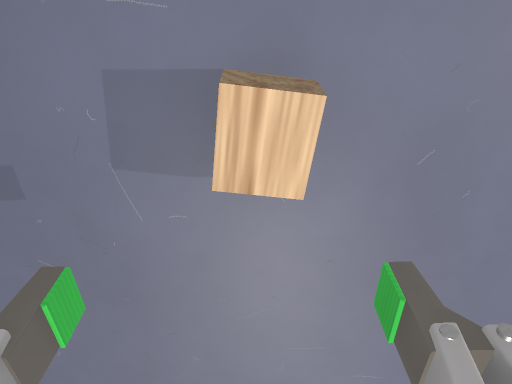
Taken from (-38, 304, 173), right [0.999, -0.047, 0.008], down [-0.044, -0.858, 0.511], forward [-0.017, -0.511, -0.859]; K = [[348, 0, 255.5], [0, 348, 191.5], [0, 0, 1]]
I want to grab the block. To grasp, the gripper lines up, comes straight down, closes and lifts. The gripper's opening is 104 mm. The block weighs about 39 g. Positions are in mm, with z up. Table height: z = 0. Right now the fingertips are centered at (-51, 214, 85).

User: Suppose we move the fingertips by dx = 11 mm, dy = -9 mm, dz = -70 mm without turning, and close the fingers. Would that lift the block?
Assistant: No
